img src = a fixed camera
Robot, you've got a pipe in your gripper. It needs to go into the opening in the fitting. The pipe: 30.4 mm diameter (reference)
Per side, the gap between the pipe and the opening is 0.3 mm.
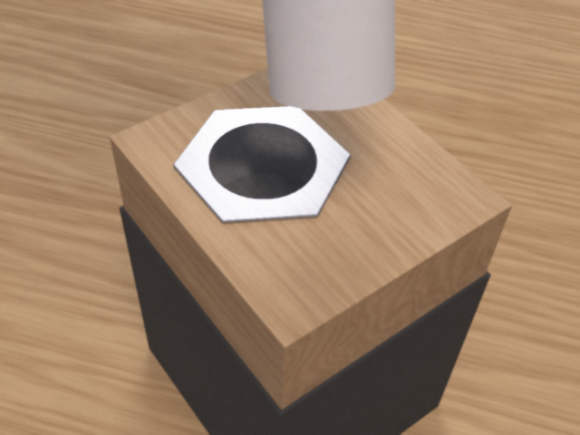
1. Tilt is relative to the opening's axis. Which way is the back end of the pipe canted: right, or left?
It's canted left.

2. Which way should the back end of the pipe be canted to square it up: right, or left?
It should be canted right.

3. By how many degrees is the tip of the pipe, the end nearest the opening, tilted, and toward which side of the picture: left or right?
6° to the right

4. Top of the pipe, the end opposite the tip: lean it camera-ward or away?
Camera-ward

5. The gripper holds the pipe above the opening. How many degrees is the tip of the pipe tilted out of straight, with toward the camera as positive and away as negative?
+20°

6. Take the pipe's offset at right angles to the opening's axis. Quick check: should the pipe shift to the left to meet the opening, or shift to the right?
It should shift to the left.

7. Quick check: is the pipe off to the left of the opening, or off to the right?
It's off to the right.

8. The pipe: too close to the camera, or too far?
Too close

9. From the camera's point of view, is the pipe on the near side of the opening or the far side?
The near side.
